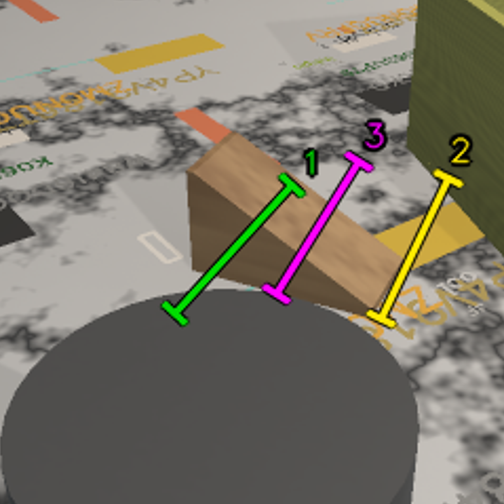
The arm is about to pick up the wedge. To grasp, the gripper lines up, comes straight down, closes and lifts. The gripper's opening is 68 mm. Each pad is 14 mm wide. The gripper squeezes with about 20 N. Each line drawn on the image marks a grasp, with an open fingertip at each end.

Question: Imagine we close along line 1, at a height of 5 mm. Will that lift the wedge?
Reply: Yes.
